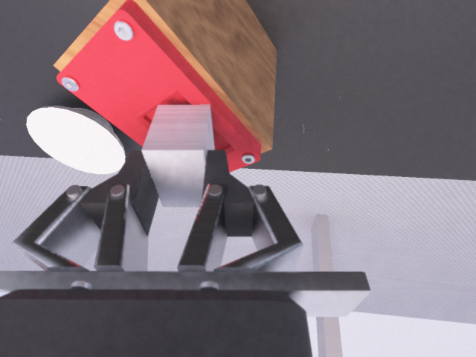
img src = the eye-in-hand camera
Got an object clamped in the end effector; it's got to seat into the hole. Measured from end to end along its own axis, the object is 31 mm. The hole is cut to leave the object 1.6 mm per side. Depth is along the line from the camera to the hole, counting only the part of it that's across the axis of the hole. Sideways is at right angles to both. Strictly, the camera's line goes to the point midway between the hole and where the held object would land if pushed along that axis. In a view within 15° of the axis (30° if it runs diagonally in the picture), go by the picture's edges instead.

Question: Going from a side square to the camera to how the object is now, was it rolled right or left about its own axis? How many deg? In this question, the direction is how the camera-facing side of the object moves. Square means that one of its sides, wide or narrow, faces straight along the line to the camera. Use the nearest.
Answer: 17 degrees left
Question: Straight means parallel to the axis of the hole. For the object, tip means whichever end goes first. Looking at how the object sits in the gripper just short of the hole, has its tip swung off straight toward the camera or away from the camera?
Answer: Its tip has swung 6° away from the camera.
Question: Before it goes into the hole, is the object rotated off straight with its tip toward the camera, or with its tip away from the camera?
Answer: It's rotated with its tip away from the camera.
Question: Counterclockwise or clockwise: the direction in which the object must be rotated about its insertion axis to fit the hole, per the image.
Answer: counterclockwise
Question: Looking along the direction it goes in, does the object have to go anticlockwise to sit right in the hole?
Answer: Yes
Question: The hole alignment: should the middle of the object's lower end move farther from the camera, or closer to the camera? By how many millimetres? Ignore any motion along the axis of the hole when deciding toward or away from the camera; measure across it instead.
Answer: 3 mm farther
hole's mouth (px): [187, 135]
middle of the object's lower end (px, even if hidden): [189, 135]
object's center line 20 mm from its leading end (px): [184, 164]
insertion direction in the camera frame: [0.11, -0.79, 0.61]
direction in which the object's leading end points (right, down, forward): [0.01, -0.74, 0.67]
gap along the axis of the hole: 3 mm
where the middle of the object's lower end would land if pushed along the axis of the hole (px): [191, 131]
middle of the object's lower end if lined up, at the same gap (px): [186, 138]
